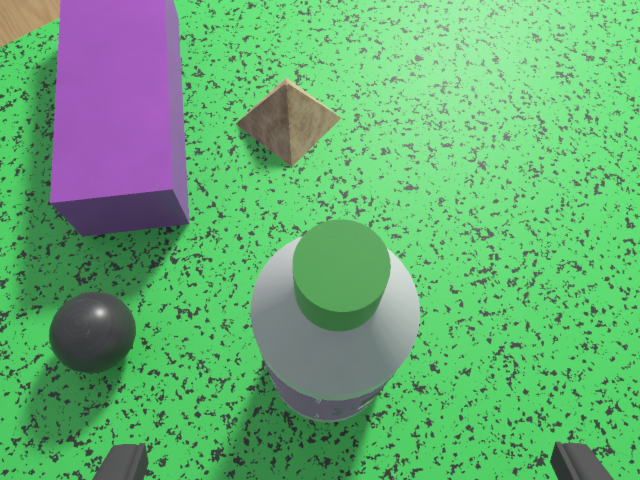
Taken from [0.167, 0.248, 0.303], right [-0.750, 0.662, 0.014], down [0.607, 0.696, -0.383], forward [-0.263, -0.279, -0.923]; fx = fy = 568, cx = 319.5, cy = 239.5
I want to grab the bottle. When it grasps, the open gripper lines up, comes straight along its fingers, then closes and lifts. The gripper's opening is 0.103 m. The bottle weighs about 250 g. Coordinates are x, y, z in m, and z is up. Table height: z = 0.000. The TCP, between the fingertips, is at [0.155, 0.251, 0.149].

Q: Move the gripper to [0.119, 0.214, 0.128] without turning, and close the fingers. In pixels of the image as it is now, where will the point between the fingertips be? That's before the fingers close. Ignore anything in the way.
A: [353, 283]

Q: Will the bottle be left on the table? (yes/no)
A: no
